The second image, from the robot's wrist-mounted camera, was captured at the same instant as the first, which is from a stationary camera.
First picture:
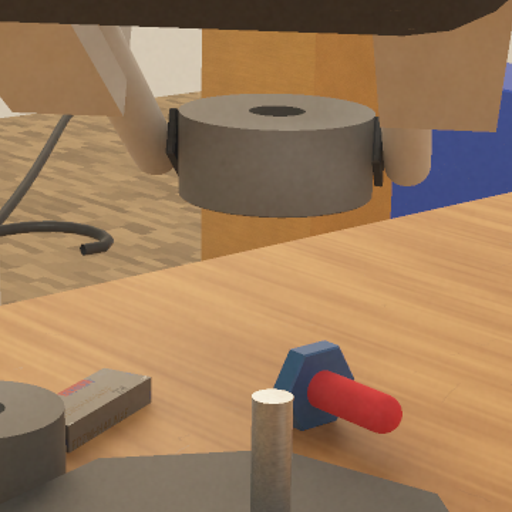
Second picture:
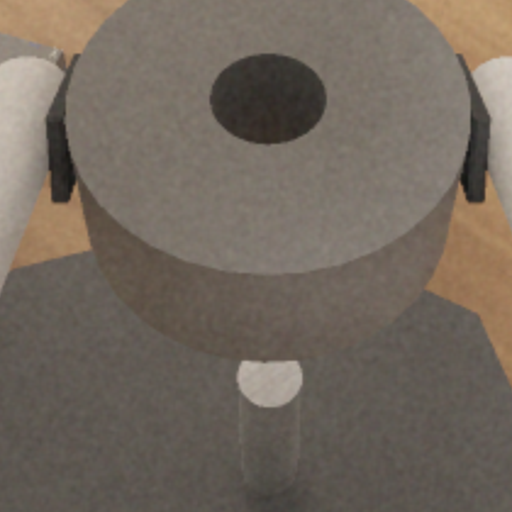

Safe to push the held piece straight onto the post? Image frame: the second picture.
Yes. It's lined up and straight, so push it straight on.
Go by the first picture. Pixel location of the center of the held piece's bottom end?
x=275, y=194
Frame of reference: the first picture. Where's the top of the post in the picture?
x=272, y=396
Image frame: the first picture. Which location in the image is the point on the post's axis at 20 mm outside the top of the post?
x=274, y=304
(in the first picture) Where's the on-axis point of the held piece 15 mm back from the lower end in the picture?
x=276, y=119
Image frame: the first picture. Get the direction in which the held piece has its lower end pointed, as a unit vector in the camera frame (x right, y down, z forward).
[-0.02, 0.94, 0.34]
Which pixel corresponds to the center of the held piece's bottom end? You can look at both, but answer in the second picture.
x=268, y=196
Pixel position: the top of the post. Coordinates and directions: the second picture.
x=269, y=376
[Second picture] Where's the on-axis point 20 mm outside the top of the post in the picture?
x=270, y=303
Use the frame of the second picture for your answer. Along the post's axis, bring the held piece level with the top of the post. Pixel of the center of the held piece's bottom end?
x=268, y=376
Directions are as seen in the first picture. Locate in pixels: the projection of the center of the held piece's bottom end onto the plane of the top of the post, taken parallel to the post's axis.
x=271, y=396
